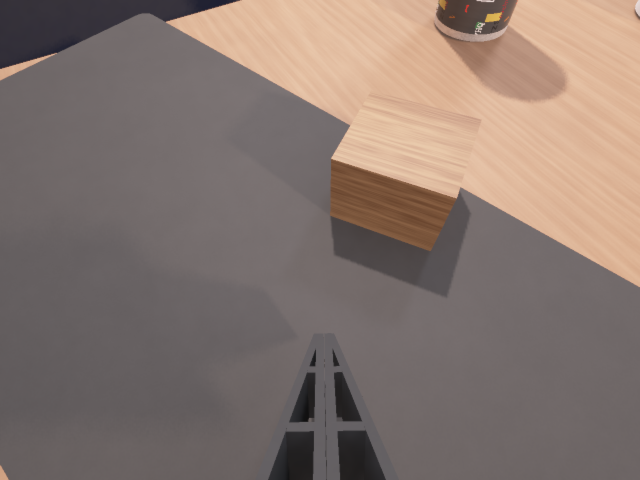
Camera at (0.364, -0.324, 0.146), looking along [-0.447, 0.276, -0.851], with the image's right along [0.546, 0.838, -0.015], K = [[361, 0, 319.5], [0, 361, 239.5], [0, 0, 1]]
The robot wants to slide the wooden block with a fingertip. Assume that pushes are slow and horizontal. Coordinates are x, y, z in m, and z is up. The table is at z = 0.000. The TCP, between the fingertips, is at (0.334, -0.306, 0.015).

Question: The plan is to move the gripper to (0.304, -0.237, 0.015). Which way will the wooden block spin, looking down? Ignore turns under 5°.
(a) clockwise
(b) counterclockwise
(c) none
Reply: b

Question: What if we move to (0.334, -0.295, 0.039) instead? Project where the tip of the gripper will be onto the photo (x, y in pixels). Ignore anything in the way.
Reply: (351, 309)
